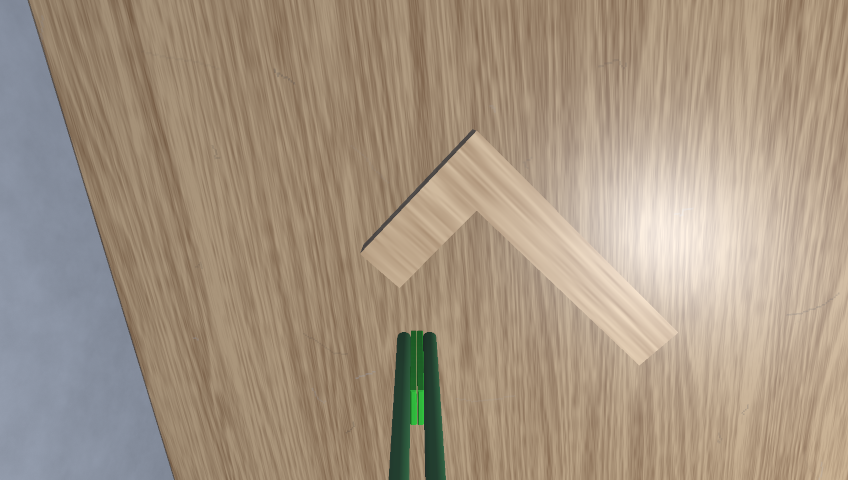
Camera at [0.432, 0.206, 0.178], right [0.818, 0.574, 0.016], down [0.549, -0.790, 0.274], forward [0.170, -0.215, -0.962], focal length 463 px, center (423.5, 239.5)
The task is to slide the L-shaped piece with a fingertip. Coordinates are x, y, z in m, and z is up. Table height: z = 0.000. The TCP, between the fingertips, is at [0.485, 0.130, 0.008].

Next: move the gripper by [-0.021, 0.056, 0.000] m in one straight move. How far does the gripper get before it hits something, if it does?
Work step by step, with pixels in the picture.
Path of the gripper's tip: [416, 345] to [456, 206]
Height above the table: 0.008 m to 0.008 m
After 0.028 m, a finger hits the L-shaped piece at [416, 269].
Answer: About 0.028 m
